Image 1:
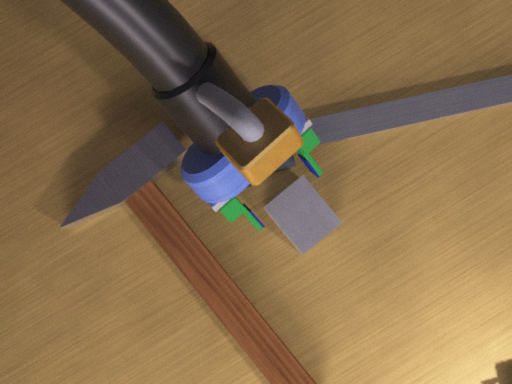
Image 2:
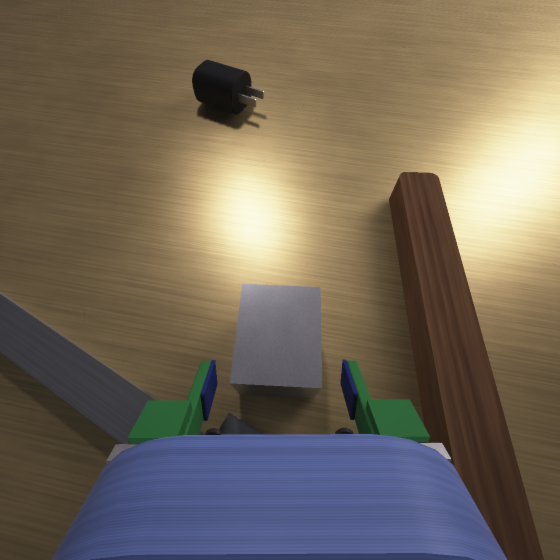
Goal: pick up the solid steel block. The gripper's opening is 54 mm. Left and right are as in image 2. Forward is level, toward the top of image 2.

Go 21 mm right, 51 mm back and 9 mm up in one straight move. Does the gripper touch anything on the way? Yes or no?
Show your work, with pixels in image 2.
Path of the gripper's tip: (279, 371) to (343, 527)
Height above the table: 30 mm to 39 mm
Nothing is in the way.
Answer: No
